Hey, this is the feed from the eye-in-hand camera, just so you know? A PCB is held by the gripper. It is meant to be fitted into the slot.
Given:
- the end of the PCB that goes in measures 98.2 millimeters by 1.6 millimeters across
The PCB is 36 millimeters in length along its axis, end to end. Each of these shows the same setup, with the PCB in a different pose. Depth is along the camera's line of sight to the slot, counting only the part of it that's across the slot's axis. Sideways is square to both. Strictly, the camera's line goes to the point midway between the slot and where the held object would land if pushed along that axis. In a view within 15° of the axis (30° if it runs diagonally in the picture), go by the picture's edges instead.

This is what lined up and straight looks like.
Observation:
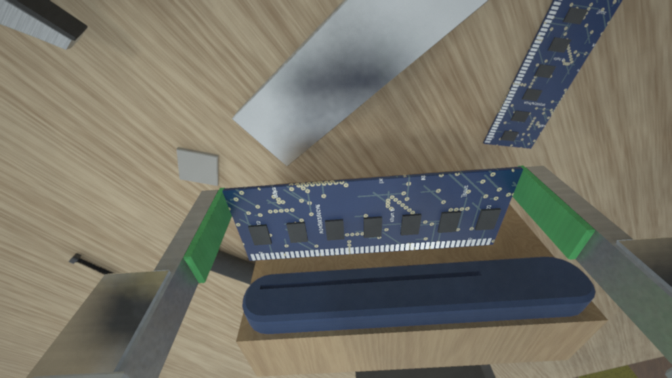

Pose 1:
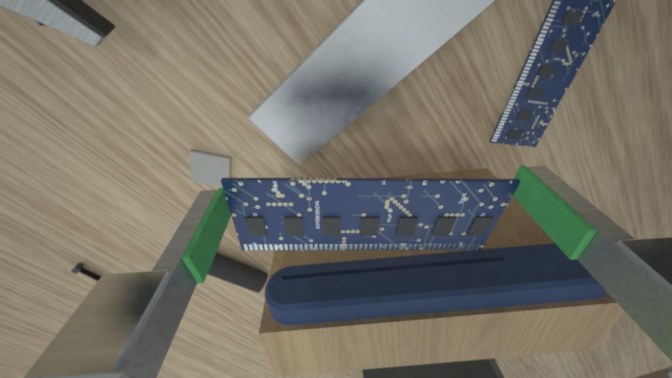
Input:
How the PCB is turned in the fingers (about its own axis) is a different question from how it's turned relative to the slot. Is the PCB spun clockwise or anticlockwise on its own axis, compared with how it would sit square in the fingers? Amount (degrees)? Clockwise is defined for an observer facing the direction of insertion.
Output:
0.3° clockwise
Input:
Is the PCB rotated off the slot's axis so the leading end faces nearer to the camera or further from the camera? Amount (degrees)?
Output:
6.1° further
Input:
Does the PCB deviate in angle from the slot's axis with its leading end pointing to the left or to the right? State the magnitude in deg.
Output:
6.5° left
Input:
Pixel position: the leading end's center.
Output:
(362, 248)
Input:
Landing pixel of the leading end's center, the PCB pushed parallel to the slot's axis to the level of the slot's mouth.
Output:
(363, 273)

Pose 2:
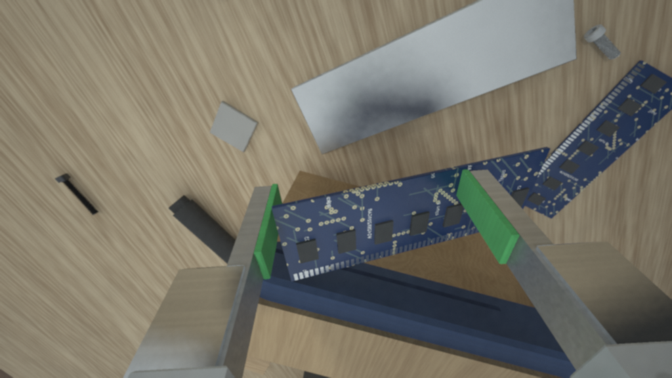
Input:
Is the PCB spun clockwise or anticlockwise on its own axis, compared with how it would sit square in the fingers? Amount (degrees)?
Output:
13.2° anticlockwise
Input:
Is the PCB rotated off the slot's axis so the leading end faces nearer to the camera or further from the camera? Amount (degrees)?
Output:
14.0° further
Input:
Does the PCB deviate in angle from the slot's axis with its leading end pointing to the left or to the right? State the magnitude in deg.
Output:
11.9° right
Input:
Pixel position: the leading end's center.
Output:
(411, 248)
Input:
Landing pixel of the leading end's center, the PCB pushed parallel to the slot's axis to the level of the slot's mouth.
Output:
(397, 276)

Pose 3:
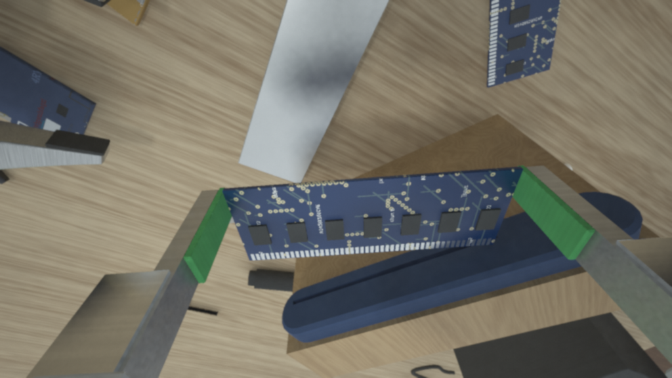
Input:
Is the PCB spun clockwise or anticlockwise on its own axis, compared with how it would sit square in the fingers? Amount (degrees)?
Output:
0.0°
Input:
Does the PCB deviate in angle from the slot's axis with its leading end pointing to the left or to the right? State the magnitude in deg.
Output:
22.8° left
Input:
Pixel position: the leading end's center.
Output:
(369, 251)
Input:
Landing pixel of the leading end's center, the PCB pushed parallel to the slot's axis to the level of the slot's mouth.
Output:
(387, 277)

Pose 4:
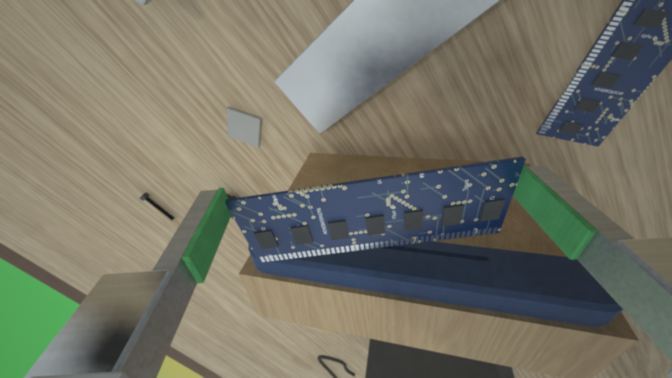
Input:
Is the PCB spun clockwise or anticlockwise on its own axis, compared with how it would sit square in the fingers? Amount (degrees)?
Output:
0.2° anticlockwise
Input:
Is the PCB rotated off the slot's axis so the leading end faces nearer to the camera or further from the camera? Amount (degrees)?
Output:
4.5° further
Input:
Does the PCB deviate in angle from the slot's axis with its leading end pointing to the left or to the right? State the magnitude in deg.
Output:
4.4° right
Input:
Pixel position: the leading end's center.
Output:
(374, 247)
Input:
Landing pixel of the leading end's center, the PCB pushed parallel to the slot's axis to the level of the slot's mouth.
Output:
(374, 257)

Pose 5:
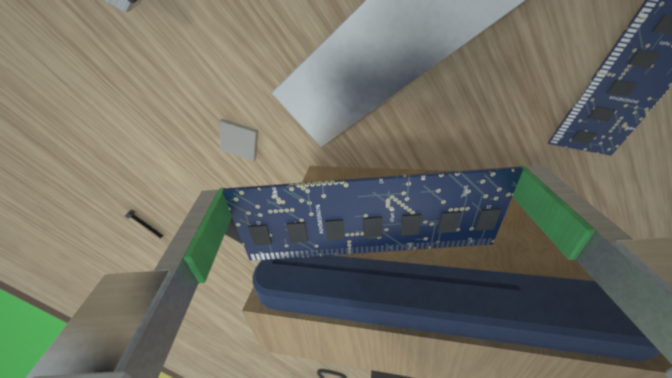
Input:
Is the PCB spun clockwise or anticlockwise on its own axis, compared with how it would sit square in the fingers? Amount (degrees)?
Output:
0.0°
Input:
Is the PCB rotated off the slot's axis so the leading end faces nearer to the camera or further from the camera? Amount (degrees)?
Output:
0.0°
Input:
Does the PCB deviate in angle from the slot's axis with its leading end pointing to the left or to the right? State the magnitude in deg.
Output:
0.0°
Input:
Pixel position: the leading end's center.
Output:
(369, 251)
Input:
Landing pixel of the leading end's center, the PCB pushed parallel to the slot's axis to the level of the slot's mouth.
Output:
(369, 264)

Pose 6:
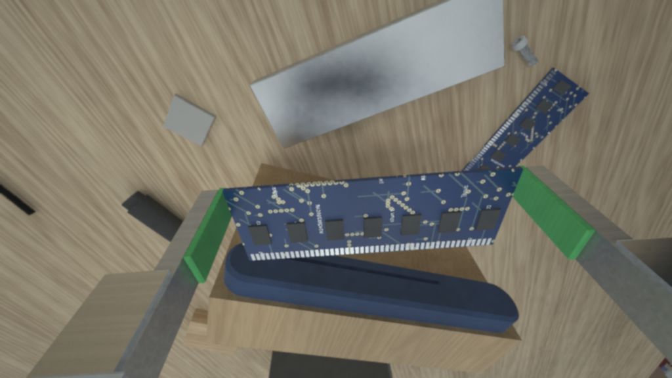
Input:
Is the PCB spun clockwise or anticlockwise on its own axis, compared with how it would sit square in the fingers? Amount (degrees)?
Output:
0.0°
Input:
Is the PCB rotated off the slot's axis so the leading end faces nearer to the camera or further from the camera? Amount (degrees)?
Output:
11.3° further
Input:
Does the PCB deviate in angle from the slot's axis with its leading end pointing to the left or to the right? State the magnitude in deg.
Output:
17.2° right
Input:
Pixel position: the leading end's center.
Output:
(369, 251)
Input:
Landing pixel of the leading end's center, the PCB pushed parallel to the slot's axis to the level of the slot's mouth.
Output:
(351, 287)

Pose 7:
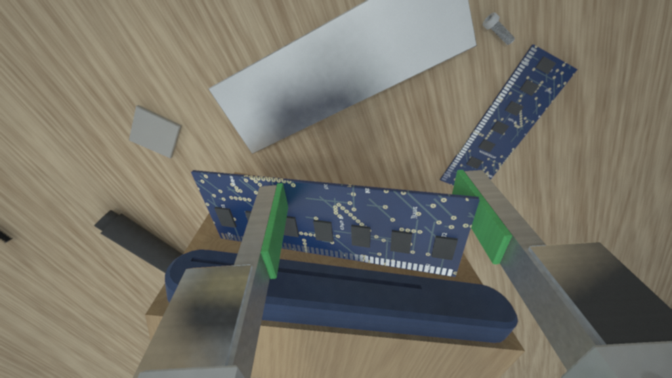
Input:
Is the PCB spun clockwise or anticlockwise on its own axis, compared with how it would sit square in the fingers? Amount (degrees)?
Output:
16.2° clockwise
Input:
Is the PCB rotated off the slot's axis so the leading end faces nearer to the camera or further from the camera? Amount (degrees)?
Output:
9.1° further
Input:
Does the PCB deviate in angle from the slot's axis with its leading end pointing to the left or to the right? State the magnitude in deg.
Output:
14.6° right
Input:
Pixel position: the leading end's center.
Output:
(325, 254)
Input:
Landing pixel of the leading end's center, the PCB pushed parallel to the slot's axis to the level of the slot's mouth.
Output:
(320, 274)
